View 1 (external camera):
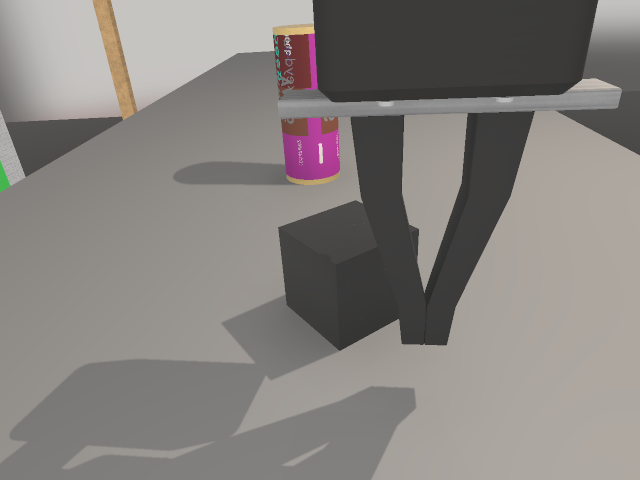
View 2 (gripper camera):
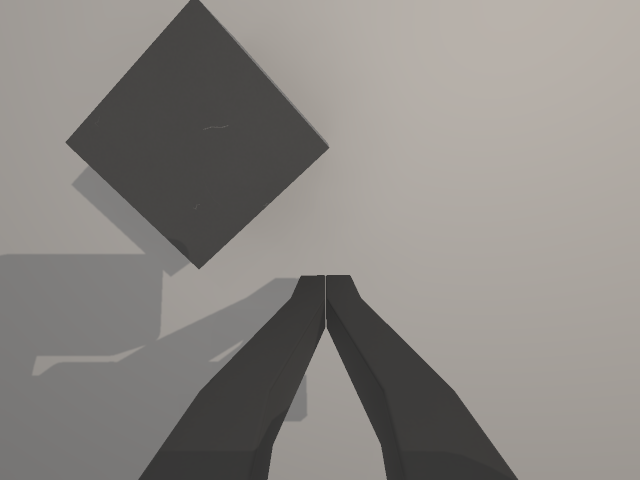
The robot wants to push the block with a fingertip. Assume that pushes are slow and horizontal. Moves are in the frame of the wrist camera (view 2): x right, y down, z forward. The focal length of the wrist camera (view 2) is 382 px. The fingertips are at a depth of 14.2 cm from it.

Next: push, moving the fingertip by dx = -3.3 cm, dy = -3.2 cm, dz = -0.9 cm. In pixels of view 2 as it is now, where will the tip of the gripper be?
[232, 200]

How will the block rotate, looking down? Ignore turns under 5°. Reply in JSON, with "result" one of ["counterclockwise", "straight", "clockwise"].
{"result": "clockwise"}

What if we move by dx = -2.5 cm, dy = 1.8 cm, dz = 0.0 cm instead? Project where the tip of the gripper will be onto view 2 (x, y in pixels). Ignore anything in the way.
[259, 338]
